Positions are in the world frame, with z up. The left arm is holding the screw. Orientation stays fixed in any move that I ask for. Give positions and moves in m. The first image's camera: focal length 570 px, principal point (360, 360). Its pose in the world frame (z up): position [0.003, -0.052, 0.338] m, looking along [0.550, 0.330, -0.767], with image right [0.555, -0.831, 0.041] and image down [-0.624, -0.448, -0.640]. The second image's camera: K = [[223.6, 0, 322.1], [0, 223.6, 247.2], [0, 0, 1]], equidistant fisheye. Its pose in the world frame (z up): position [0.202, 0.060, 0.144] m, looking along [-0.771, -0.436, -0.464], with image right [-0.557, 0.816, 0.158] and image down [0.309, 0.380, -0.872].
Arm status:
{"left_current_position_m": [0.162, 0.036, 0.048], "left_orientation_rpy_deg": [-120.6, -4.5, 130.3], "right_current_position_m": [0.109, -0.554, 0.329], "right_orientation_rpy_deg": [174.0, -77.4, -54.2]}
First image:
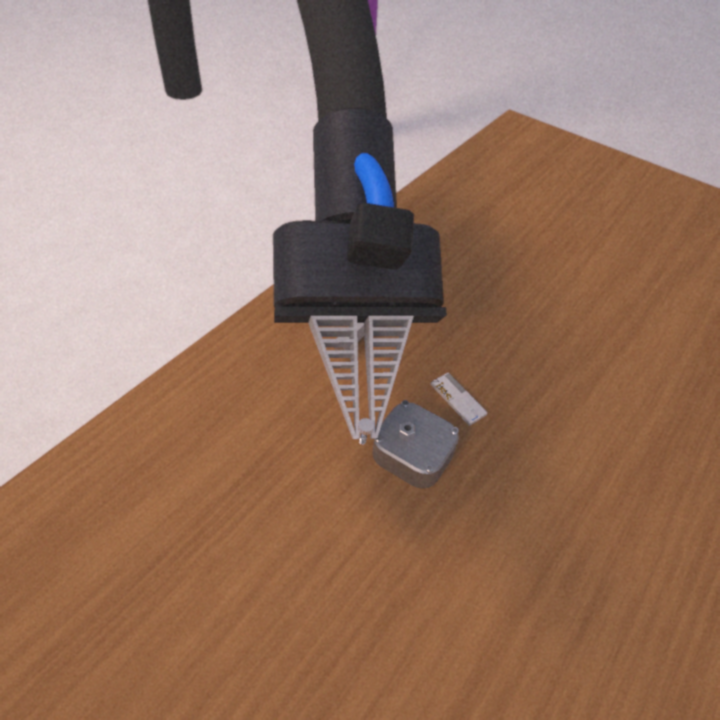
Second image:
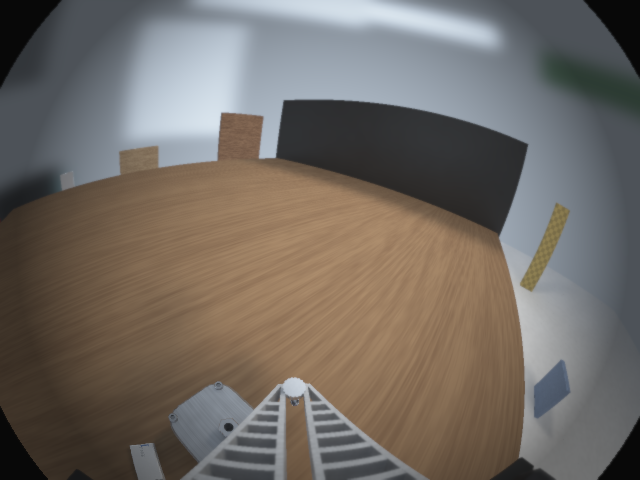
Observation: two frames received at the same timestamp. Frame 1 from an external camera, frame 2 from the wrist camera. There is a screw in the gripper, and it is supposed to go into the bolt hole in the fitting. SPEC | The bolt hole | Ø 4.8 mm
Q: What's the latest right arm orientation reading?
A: [174.0, -77.4, -54.2]
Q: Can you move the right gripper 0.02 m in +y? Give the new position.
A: [0.109, -0.534, 0.329]
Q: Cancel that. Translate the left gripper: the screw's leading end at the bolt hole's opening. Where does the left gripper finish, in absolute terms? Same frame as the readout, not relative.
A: [0.192, 0.021, 0.039]
